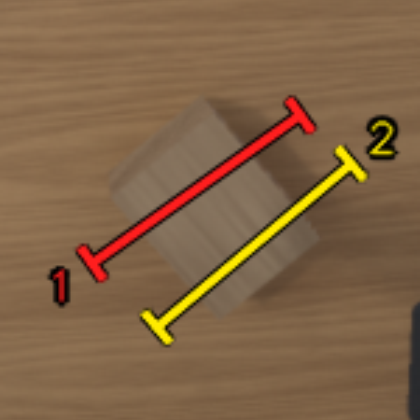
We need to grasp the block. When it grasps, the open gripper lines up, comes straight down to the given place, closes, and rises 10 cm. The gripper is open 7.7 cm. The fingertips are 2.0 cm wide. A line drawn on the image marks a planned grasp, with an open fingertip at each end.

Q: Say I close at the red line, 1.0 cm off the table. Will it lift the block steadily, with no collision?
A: Yes
